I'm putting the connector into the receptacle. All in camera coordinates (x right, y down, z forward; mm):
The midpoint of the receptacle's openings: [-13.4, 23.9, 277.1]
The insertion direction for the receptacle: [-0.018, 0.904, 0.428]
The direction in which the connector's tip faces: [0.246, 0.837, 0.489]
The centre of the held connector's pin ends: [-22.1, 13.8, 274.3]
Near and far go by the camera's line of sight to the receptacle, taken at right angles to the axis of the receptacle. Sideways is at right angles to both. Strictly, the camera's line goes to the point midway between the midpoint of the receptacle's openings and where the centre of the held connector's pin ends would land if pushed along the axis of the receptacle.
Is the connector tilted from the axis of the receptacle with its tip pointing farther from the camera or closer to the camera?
farther
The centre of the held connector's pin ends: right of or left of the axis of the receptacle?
left
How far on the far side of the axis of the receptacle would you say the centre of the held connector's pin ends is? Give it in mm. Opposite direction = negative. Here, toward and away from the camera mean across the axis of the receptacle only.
2
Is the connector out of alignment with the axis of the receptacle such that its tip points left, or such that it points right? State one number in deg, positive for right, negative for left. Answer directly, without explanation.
16
